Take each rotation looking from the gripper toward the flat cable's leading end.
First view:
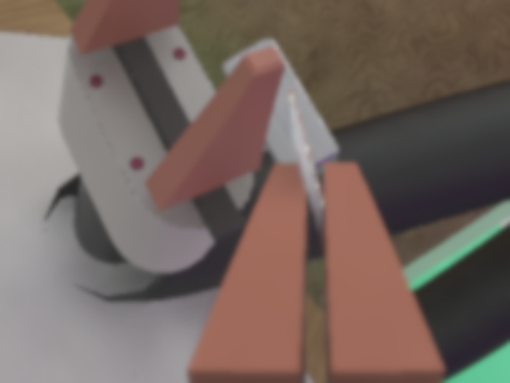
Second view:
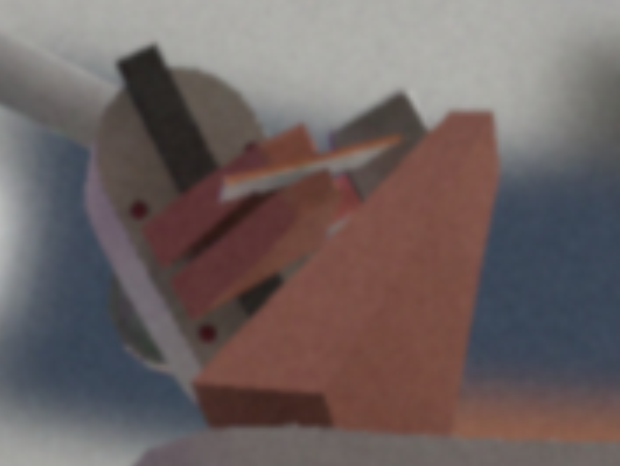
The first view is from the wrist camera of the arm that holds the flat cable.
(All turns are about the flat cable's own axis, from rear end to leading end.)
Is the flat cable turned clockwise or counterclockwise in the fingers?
Counterclockwise
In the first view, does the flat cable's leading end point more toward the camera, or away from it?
Away
